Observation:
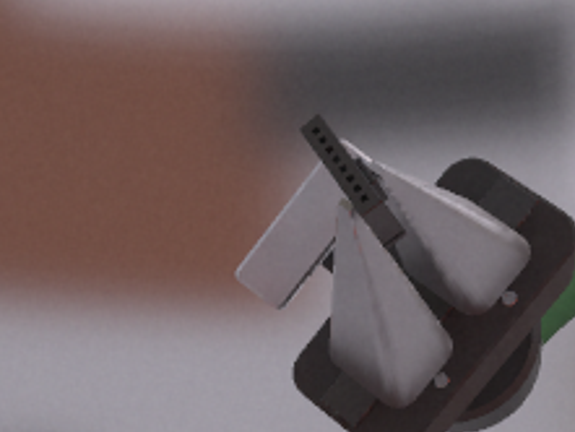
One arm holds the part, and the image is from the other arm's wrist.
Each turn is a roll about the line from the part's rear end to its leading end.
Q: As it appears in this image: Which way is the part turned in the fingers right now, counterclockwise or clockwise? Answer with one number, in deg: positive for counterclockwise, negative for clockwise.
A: -17
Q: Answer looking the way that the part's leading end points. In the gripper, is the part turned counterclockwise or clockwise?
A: counterclockwise
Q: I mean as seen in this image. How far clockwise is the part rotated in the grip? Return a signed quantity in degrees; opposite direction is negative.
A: +17
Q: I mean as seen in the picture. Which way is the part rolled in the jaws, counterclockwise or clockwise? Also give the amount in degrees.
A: 17° clockwise
